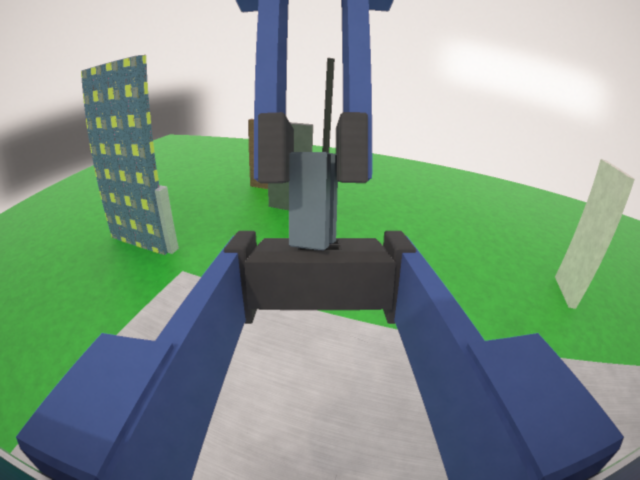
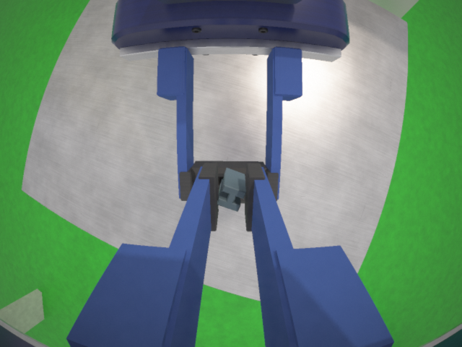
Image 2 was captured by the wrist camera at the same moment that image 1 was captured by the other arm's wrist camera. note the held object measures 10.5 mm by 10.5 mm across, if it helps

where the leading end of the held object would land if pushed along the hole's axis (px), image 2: (232, 178)
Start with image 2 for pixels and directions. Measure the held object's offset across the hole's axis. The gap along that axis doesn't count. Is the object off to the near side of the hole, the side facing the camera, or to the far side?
near
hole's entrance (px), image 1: (319, 244)
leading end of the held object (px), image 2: (232, 179)
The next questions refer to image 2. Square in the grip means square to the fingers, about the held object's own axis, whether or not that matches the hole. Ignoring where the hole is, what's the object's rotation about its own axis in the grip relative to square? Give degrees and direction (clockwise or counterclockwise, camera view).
20° clockwise
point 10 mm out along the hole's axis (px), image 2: (228, 193)
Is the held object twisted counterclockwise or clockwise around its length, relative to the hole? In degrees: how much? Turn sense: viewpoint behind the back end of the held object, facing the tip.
clockwise, 20°
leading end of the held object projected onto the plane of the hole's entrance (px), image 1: (313, 248)
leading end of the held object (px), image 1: (313, 244)
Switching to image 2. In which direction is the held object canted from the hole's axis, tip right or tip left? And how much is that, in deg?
right, 1°
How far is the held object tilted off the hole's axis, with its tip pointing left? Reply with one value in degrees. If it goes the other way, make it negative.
-1
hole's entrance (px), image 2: (228, 186)
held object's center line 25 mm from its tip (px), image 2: (231, 198)
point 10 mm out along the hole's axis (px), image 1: (319, 211)
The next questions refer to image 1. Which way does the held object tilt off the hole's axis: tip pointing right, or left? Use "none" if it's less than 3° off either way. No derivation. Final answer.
none
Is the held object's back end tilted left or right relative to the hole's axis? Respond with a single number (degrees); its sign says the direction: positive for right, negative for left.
+1
